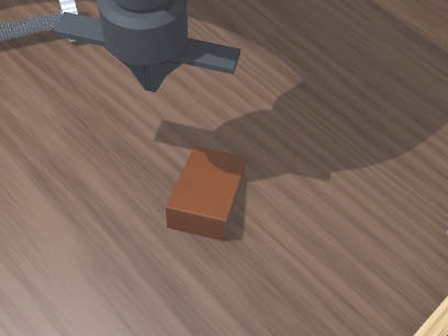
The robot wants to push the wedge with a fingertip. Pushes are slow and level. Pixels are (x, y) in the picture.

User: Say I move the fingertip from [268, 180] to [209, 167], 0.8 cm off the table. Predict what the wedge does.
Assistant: It slides, and turns counterclockwise by about 35° (seen from above).
